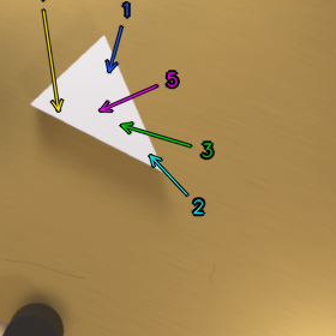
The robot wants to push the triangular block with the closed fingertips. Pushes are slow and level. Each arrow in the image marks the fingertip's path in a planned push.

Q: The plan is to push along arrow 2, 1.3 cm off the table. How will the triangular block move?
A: It slides along with almost no turn.
